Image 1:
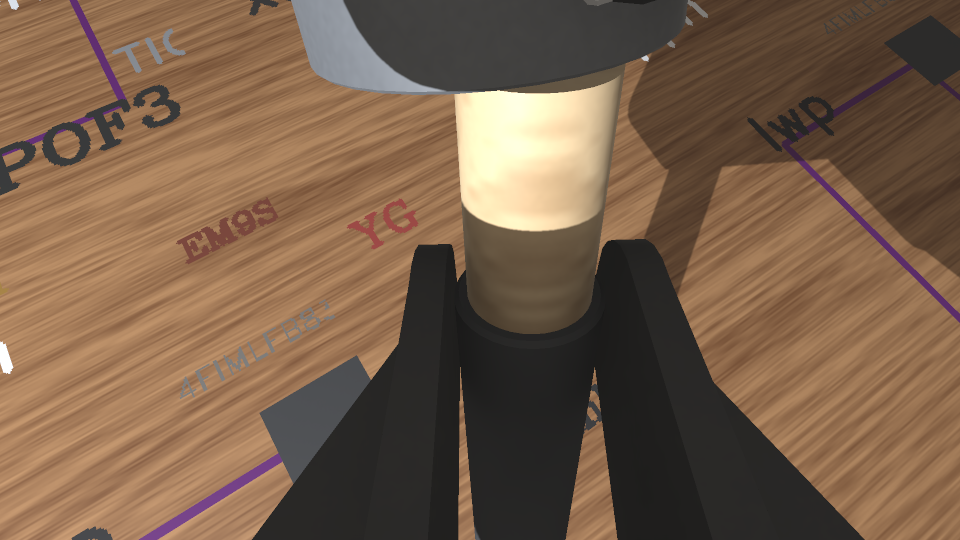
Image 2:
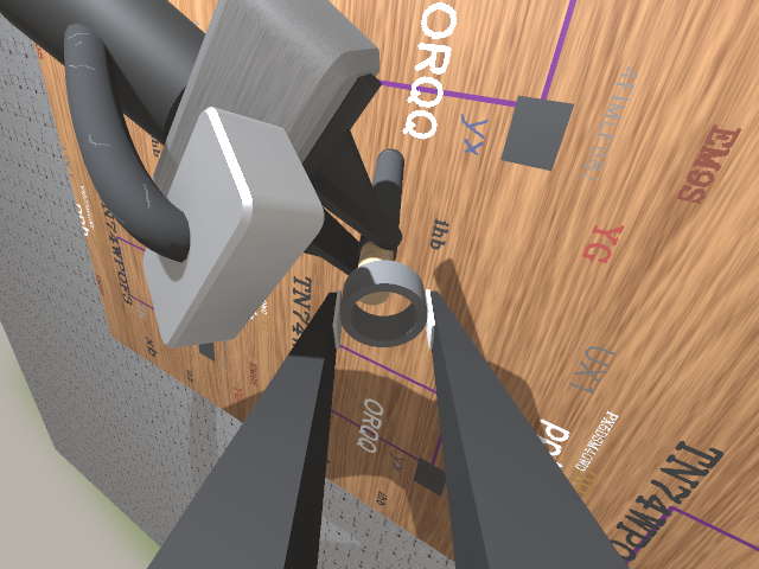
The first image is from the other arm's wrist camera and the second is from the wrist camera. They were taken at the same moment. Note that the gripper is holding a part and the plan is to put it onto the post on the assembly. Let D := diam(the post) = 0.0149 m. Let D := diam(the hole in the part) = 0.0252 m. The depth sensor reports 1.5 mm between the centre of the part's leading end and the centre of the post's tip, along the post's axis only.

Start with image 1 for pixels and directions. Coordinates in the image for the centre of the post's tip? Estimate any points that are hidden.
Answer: (537,62)
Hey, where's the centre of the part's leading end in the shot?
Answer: (492,33)
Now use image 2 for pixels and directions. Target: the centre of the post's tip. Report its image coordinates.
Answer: (371,291)
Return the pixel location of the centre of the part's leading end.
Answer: (383,293)
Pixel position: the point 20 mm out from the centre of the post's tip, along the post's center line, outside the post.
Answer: (366,327)
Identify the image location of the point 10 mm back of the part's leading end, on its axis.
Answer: (383,309)
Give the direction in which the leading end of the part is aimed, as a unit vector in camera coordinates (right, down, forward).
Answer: [0.01, -0.62, 0.78]
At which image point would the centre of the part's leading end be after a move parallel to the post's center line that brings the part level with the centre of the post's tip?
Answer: (383,290)
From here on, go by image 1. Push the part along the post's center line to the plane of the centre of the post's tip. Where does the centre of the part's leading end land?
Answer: (492,51)
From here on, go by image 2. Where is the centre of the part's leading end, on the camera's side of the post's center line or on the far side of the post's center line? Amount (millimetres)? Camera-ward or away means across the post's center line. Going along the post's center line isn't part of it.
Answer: camera's side, 1.6 mm
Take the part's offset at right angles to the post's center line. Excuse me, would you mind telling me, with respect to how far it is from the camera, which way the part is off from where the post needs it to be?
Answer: Too near the camera
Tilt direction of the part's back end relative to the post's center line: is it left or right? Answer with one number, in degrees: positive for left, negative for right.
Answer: -4
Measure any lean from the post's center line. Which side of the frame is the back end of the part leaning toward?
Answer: Right
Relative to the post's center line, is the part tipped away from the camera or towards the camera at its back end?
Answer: towards
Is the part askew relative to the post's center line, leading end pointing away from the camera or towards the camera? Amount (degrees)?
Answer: away, 2°
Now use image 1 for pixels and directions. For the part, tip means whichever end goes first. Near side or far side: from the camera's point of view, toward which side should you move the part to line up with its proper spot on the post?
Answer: Near side
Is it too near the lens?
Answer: No
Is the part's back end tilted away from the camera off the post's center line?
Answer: yes
